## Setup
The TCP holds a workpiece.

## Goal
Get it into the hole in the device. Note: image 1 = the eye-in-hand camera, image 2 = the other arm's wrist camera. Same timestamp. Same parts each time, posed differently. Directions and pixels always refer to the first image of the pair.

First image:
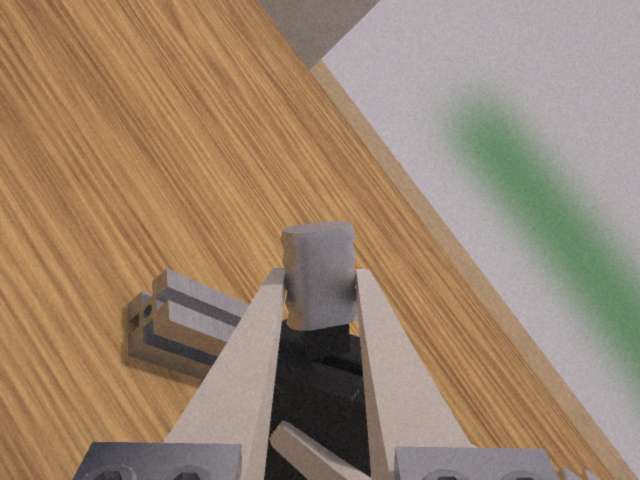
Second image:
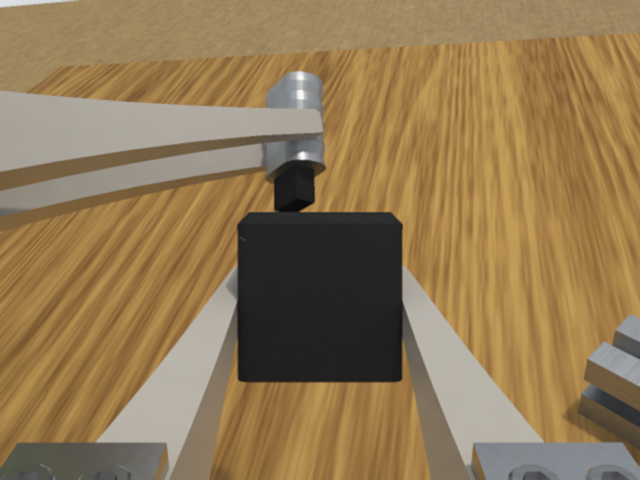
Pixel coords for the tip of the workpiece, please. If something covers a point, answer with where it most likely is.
(324, 352)
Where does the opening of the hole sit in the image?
(342, 363)
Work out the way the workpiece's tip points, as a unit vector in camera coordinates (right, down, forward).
[0.06, 0.98, 0.21]

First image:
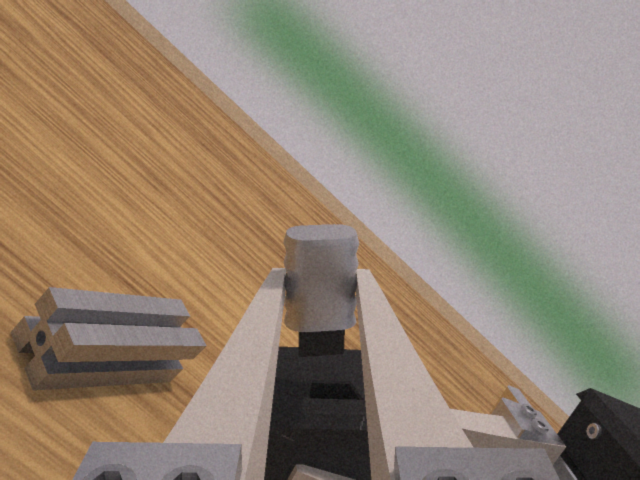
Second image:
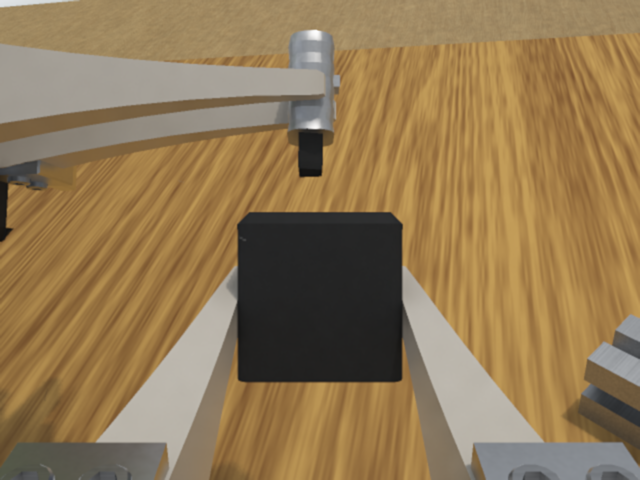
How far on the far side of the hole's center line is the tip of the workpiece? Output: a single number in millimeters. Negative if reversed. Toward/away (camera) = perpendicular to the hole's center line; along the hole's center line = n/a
1.7
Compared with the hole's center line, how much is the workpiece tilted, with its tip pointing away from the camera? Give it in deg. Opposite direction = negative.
1
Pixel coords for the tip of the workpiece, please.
(319, 350)
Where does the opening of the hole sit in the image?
(332, 389)
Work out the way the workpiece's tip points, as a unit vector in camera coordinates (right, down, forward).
[-0.01, 0.94, 0.35]

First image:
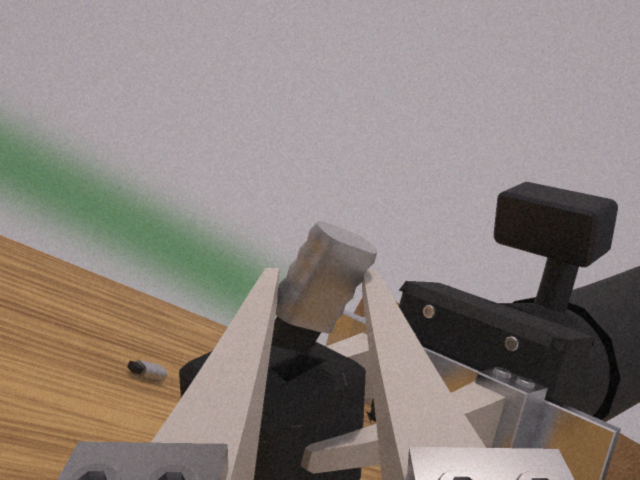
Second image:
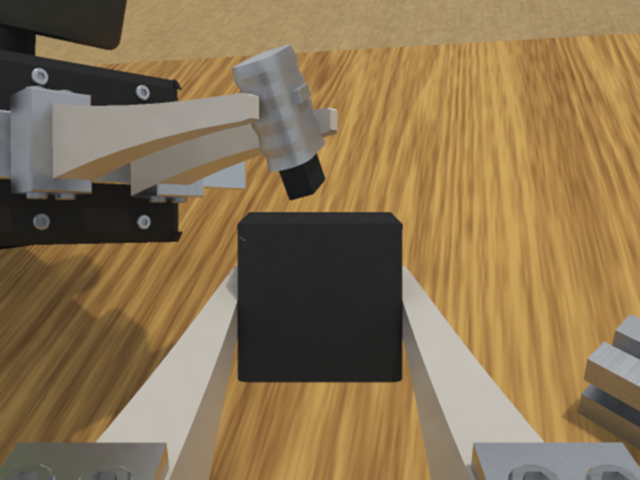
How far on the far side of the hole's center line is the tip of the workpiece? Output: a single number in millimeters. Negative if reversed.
1.1
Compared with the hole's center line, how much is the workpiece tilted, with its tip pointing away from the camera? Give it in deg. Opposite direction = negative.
-1
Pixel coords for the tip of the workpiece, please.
(285, 343)
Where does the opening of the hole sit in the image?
(295, 364)
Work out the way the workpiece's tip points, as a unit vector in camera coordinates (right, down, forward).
[-0.48, 0.83, 0.28]

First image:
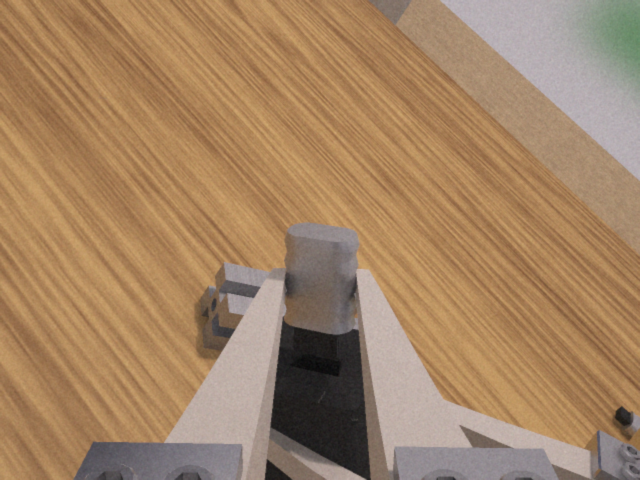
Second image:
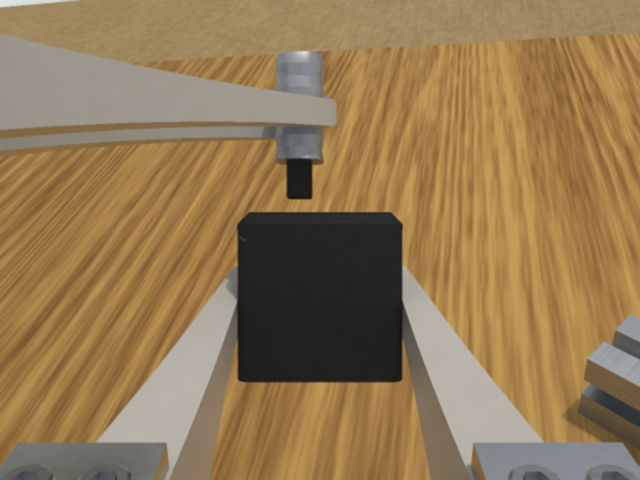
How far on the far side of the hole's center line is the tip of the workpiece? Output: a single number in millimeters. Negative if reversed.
0.4
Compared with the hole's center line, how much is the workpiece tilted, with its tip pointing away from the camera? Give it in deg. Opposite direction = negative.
0
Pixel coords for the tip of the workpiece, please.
(318, 350)
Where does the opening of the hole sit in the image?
(317, 362)
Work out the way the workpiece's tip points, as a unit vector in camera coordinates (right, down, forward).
[-0.02, 0.94, 0.35]

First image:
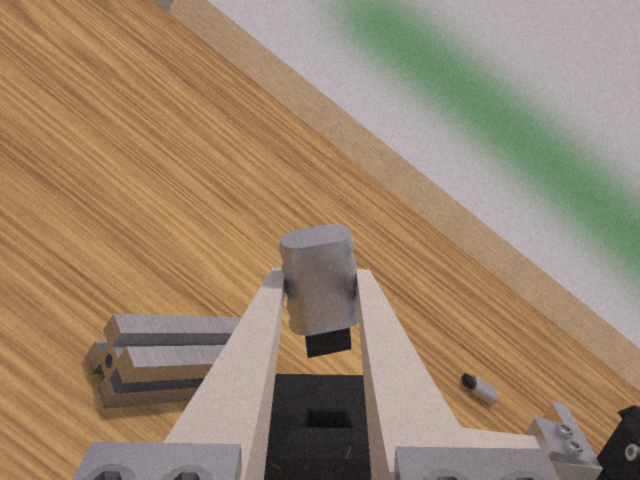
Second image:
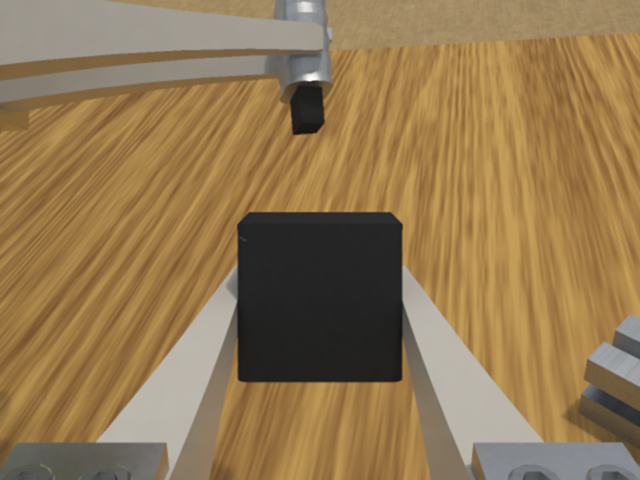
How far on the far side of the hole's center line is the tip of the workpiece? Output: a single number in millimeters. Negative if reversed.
2.5
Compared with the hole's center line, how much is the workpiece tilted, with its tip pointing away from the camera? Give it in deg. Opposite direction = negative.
5
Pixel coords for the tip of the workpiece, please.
(327, 347)
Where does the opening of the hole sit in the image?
(326, 417)
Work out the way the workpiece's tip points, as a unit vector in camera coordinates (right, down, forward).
[0.09, 0.90, 0.43]
